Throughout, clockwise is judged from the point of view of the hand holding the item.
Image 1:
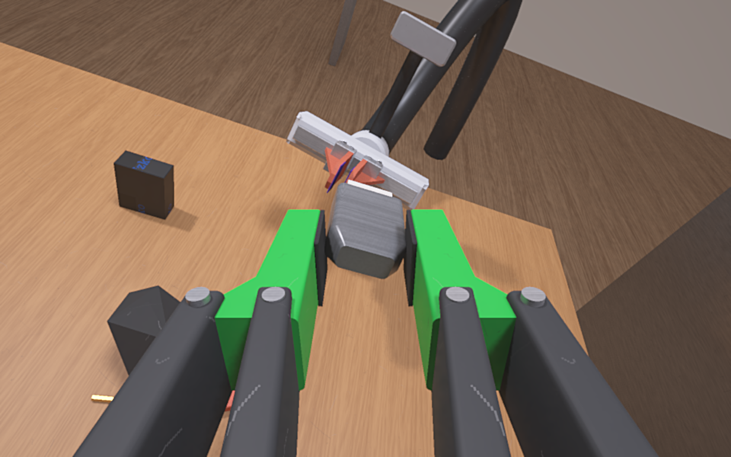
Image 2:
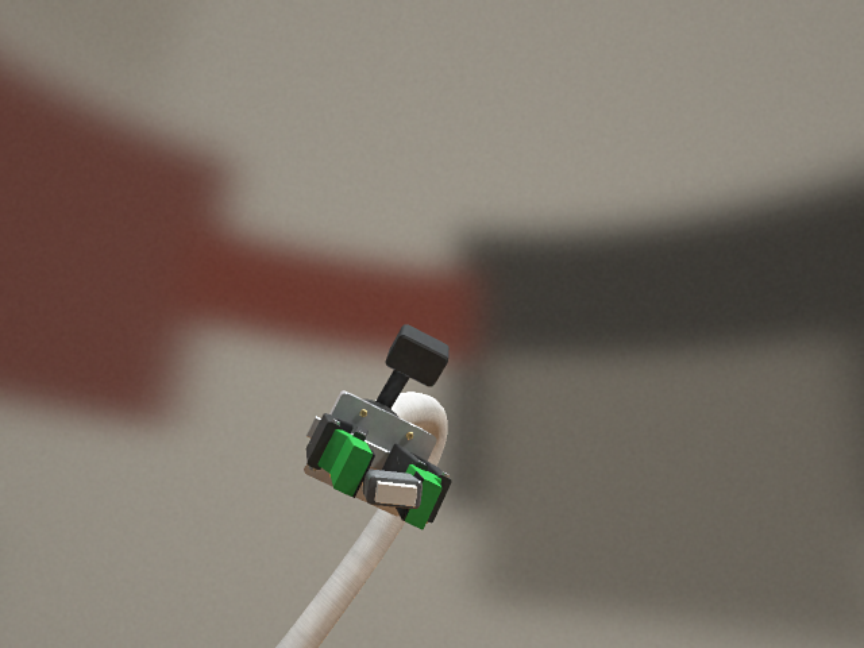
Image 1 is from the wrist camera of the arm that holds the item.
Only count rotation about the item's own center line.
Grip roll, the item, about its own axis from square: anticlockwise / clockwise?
Clockwise
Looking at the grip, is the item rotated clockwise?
Yes
